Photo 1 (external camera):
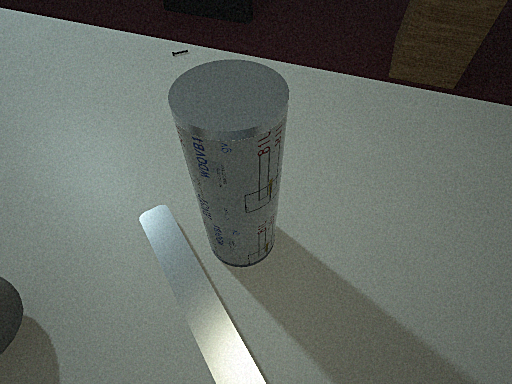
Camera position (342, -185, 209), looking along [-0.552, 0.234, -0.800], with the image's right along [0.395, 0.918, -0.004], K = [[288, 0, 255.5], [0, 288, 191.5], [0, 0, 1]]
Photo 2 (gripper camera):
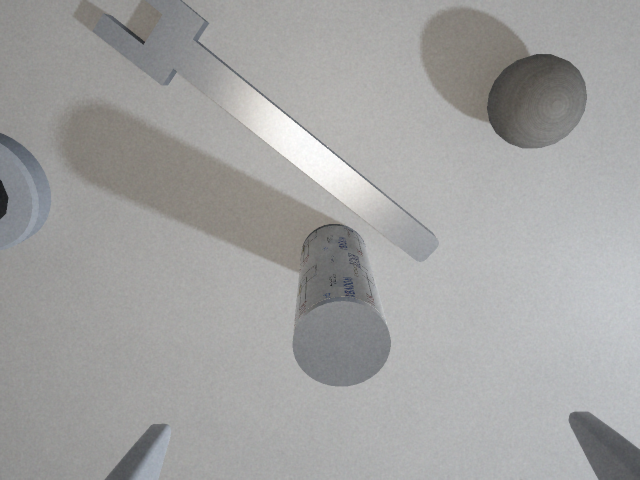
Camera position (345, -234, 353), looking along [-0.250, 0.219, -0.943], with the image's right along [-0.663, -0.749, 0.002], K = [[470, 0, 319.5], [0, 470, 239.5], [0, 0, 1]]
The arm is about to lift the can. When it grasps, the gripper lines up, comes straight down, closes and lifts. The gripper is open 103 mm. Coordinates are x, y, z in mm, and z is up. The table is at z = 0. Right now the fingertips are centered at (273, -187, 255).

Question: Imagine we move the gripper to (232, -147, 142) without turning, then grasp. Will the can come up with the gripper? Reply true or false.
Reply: false
